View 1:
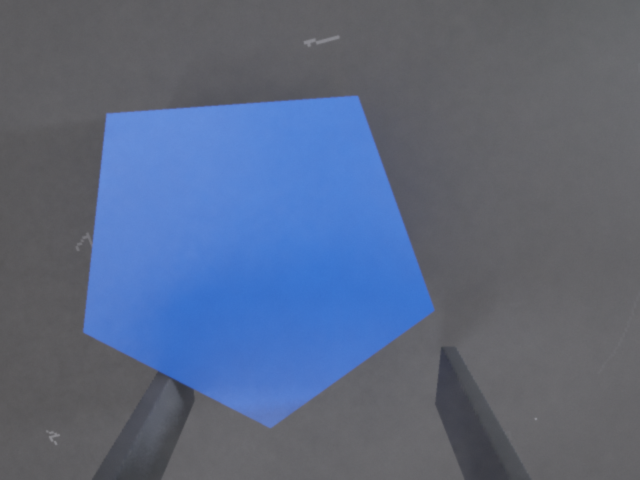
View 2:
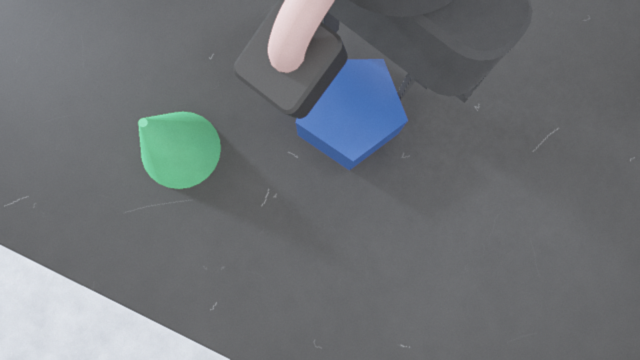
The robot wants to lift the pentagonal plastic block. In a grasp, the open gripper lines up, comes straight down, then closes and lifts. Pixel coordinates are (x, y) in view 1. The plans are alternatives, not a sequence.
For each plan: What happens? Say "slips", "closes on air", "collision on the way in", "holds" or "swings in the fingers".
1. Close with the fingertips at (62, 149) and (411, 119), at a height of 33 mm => closes on air
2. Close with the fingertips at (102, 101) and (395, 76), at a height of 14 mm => holds
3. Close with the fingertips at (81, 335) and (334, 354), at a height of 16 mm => collision on the way in
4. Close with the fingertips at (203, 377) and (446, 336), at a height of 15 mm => slips
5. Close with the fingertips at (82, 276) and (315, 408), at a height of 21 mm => holds
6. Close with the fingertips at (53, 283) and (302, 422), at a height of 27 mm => holds
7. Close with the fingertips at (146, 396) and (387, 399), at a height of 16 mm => slips
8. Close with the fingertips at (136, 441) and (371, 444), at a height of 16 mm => closes on air
